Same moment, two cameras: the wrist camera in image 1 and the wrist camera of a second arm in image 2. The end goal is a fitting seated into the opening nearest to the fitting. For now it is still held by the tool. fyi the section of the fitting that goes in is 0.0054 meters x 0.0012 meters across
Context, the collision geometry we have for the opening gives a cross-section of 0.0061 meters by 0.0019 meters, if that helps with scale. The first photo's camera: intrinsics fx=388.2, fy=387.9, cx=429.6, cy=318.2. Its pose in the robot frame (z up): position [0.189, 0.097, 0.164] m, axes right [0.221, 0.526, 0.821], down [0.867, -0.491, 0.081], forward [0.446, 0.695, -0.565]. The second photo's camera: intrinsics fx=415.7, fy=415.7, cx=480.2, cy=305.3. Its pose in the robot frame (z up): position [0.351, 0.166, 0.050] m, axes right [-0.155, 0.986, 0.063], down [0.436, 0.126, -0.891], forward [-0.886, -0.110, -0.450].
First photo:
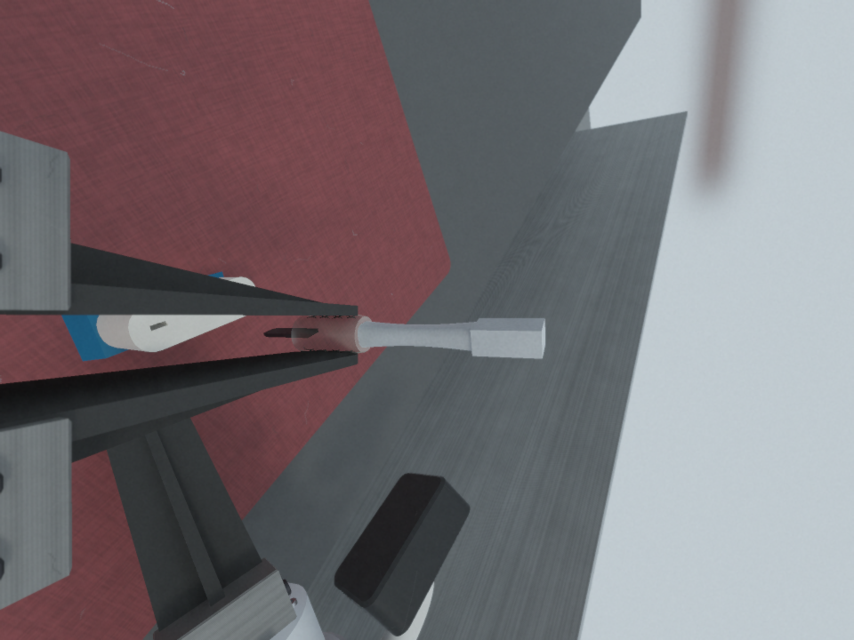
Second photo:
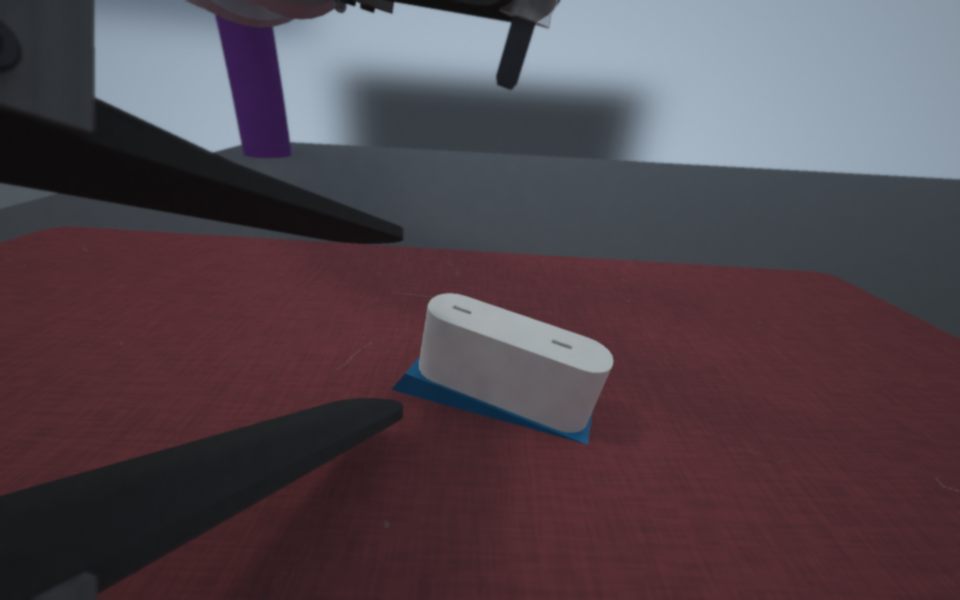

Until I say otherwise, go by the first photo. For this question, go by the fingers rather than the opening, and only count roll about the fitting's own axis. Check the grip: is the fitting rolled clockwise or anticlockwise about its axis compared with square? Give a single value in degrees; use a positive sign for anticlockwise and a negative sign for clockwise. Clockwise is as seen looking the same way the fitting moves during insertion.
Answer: 18
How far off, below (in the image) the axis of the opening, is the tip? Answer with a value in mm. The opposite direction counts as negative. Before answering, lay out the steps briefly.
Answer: Tip at [267, 332], opening at [158, 325]
Gap along the axis ≈ 62.7 mm
Pushed straight in, it lands at [155, 324]
Its miss has a component of 1.1 px toward the top of the picture
Scale that way ≈ 2.55 px/mm
Offset = 1.1 / 2.55 = 0.4 mm
So: -0.4
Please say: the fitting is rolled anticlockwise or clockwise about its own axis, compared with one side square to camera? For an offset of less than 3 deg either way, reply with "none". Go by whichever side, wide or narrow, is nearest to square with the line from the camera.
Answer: anticlockwise
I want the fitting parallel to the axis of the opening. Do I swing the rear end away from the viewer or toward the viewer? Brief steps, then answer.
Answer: Tip at [267, 332]
50 mm back along its center line: [412, 335]
If it were straight, that would be at [402, 341]
The difference has a component of 9.9 px away from the viewer
At about 1.9 px/mm, that's 9.9 / 1.9 = 5.2 mm
Its rear end leans asin(5.2 / 50) = 6° that way, so its tip points toward the viewer
So: toward
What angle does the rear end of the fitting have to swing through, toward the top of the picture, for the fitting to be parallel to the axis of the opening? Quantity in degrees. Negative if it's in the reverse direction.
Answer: -2
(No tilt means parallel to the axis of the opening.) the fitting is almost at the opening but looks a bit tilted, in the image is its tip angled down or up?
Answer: its tip is angled down.
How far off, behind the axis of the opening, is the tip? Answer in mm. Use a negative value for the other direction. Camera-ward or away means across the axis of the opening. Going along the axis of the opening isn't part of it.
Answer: -1.3
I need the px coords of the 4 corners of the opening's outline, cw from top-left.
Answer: [150, 326], [165, 320], [167, 325], [151, 330]
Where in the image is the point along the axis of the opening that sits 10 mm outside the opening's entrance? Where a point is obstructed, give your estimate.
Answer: [173, 326]
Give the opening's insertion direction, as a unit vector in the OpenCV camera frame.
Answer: [-0.89, -0.03, 0.45]
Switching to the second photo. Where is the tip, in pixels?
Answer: [504, 87]
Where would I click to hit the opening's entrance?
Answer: [462, 309]
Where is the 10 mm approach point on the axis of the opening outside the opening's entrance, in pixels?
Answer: [467, 281]
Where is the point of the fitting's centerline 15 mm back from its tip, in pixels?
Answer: [525, 16]
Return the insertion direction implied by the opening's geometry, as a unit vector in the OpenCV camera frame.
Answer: [-0.19, 0.86, 0.48]
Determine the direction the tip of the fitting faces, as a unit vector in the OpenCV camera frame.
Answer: [-0.29, 0.81, 0.51]
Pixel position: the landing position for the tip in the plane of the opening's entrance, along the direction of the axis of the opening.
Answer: [460, 307]
